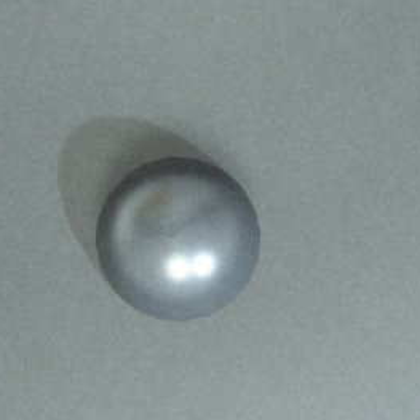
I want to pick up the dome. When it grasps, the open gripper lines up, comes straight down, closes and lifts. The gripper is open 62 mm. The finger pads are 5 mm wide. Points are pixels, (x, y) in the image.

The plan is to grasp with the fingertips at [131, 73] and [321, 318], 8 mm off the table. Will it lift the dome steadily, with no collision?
No
